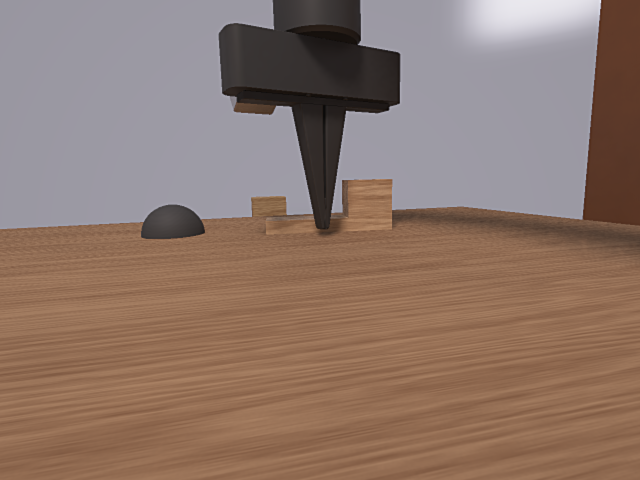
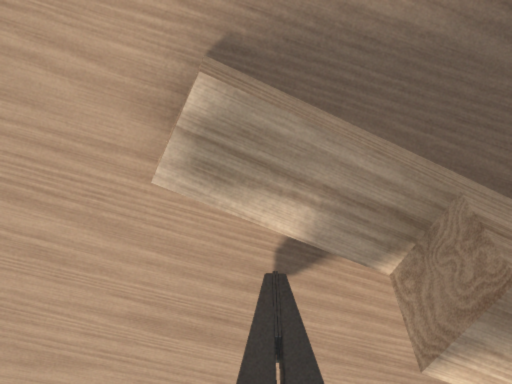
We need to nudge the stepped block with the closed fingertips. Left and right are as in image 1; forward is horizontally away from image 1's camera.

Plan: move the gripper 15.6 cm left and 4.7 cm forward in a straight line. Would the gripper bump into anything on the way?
Yes
